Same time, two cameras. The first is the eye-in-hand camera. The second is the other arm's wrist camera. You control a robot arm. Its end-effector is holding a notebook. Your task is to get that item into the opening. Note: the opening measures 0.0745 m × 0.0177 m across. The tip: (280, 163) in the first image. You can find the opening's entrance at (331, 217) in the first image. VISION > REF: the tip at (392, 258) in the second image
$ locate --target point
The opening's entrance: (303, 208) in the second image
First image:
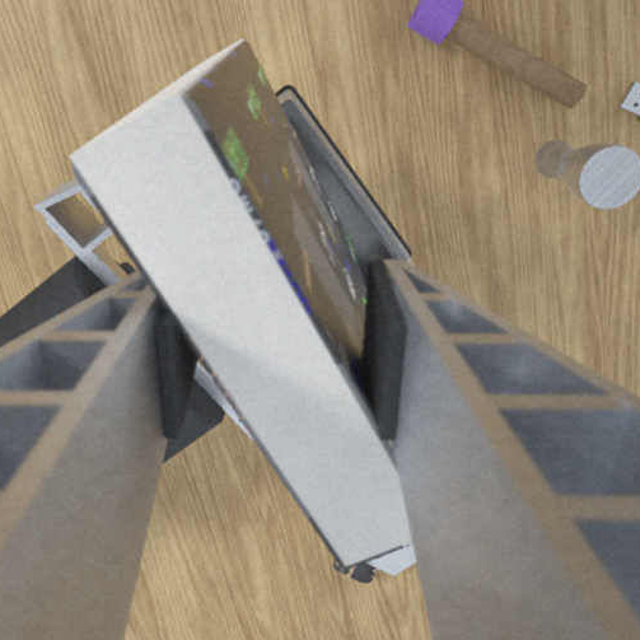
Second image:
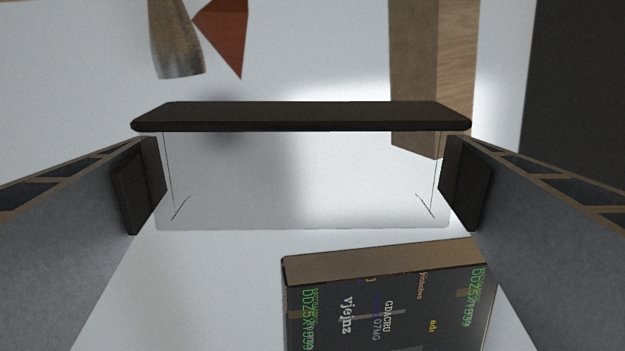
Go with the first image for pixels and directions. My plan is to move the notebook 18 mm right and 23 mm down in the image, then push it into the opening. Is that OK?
Not yet. Roll the notebook 9° counterclockwise, as seen from its rear end. Then make that move, and slide it straight in.
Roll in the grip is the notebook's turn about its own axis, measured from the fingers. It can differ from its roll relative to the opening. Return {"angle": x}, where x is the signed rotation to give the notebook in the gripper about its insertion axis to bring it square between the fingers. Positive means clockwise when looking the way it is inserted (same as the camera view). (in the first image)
{"angle": 29}
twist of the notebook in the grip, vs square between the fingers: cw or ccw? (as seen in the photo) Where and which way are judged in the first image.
ccw
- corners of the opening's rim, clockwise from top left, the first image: (246, 147), (288, 114), (409, 280), (369, 306)
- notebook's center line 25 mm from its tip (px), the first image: (280, 182)
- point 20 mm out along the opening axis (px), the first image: (336, 235)
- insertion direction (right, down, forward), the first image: [0.00, -0.43, 0.90]
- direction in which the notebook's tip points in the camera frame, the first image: [0.01, -0.44, 0.90]
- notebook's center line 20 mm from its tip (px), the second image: (387, 306)
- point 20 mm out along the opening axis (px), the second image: (304, 262)
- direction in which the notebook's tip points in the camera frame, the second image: [0.00, -0.93, -0.37]
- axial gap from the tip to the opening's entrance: 19 mm
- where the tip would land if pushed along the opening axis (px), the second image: (397, 208)
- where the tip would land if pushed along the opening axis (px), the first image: (280, 150)
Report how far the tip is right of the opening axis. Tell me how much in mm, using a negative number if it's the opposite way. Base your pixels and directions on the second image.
29
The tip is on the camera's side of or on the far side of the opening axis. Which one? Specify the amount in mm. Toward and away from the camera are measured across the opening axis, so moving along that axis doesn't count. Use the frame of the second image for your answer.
4 mm to the far side
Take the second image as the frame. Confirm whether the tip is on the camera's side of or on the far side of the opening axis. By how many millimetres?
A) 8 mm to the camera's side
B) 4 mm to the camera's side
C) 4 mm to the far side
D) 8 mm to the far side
C
